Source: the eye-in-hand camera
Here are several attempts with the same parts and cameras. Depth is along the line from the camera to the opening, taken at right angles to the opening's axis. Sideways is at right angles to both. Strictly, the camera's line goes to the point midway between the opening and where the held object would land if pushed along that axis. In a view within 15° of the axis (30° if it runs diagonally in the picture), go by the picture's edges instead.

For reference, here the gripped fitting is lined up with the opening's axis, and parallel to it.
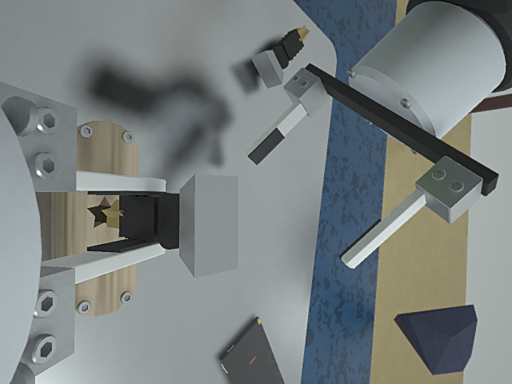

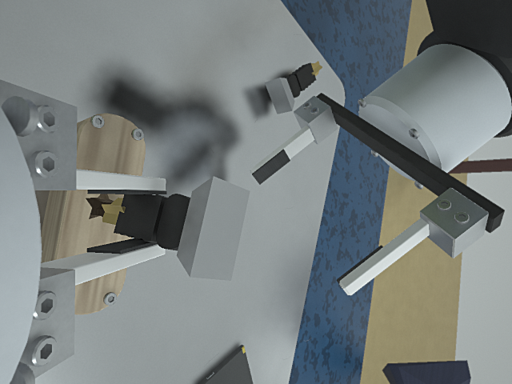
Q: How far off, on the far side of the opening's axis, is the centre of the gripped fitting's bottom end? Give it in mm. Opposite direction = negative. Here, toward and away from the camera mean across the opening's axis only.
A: 1.3
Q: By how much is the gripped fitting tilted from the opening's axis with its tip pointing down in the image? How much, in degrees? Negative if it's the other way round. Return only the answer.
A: -2
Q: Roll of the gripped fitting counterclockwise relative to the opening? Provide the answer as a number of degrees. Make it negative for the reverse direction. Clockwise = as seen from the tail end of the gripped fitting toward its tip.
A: -5
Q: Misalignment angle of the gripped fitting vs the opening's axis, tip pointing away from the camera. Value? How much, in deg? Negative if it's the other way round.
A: -2
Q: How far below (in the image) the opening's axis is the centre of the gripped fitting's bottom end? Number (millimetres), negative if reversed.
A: 1.8
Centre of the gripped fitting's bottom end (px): [110, 211]
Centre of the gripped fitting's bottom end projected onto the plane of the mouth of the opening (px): [105, 210]
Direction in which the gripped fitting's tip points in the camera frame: [-0.75, -0.04, 0.66]

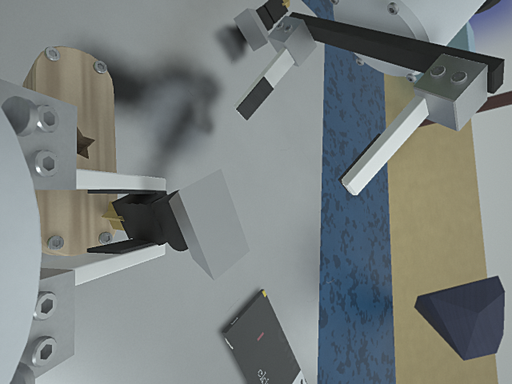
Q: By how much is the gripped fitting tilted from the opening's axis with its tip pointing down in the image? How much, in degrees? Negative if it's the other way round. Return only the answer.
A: -6
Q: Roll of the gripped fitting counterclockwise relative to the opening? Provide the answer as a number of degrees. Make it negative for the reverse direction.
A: 26
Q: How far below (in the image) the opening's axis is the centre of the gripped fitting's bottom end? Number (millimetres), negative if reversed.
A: 29.1
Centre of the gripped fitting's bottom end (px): [112, 214]
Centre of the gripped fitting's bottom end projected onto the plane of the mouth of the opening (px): [111, 214]
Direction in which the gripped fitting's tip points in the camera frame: [-0.72, 0.01, 0.69]

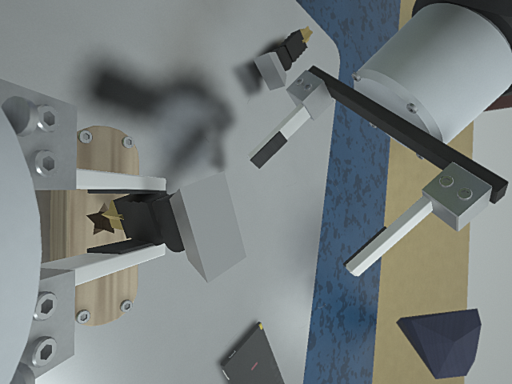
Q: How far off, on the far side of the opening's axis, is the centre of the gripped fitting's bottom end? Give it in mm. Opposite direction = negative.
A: 0.9
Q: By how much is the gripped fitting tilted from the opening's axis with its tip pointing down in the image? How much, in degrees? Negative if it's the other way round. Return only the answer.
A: -1
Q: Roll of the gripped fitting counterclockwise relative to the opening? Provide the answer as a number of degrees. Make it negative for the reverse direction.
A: 20
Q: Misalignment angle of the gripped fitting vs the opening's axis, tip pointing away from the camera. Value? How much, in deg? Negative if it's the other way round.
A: 0
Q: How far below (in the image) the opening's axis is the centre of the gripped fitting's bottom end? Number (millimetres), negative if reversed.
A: -3.1
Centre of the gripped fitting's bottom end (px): [113, 213]
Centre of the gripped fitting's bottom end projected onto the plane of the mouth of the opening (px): [107, 212]
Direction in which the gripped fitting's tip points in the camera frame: [-0.72, 0.00, 0.70]
